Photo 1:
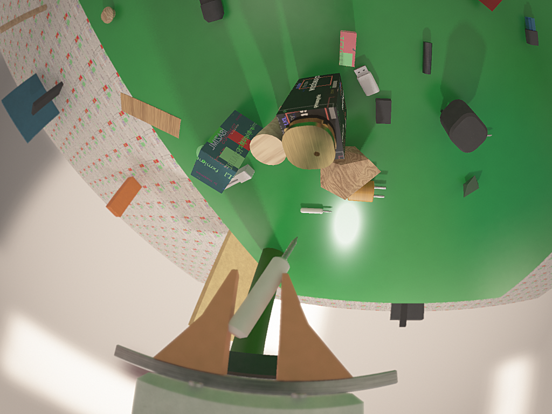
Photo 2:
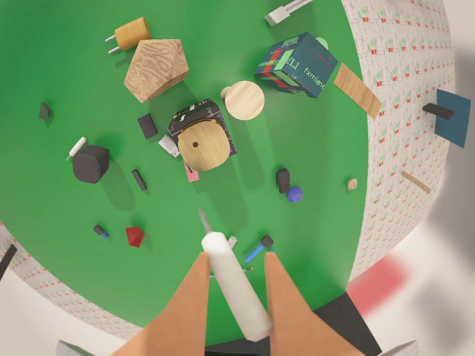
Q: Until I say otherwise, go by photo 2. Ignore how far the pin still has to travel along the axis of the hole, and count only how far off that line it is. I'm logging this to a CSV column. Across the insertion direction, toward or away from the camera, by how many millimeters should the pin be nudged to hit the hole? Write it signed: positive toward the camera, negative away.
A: 3.6

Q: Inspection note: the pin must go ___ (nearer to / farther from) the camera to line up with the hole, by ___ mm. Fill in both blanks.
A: Nearer to, 3.6 mm

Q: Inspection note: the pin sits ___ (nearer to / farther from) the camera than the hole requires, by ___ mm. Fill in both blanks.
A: Farther from, 3.6 mm

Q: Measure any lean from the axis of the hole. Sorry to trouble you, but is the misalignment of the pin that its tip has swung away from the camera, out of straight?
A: No

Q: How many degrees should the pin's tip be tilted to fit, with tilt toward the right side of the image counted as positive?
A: 13°
